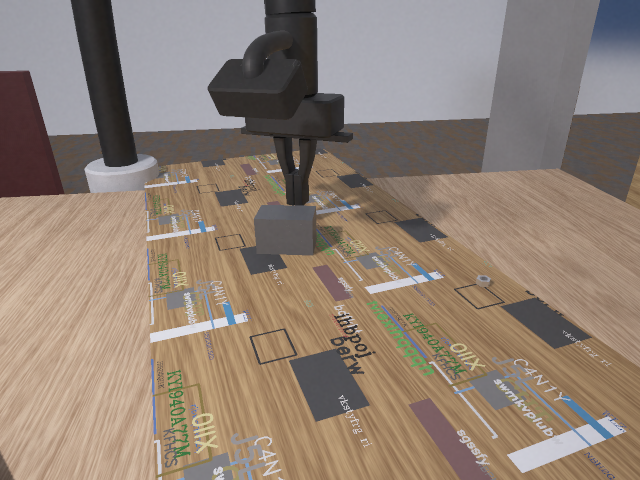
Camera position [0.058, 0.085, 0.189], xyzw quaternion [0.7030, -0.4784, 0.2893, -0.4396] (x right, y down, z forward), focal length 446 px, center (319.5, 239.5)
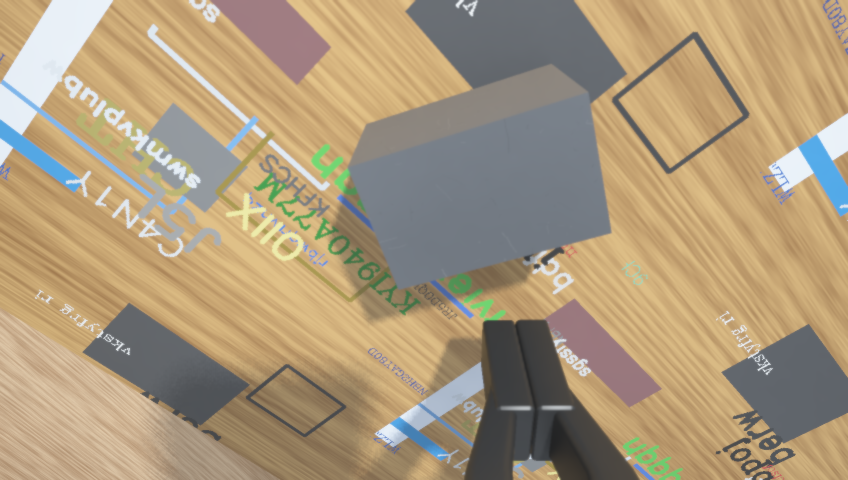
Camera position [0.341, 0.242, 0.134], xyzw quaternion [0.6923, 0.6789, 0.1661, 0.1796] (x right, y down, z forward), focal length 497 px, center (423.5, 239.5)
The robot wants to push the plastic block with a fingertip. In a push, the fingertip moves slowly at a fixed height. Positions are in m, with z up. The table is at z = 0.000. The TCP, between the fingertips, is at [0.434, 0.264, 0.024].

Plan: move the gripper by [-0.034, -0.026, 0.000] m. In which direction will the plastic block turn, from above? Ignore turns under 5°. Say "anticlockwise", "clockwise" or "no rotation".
clockwise
